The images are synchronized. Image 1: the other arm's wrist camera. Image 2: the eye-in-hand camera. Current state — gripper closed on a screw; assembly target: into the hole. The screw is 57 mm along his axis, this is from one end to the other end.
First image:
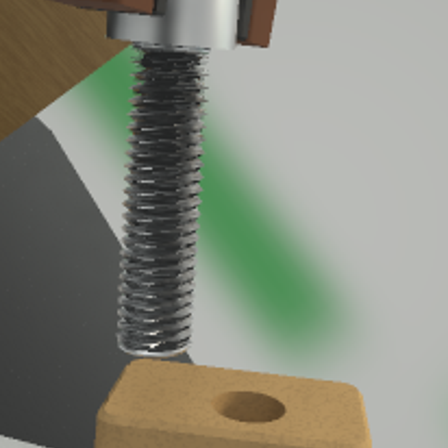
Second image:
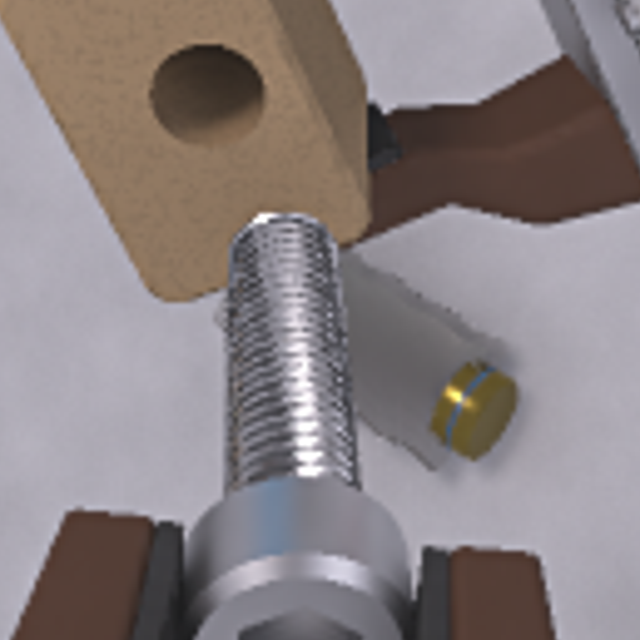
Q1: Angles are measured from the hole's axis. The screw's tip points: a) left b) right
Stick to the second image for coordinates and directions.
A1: a
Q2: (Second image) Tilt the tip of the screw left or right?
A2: Right
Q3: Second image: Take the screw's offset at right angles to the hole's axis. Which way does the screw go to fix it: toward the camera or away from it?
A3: Toward the camera, 13 mm.
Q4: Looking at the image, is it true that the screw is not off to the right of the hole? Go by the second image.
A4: No
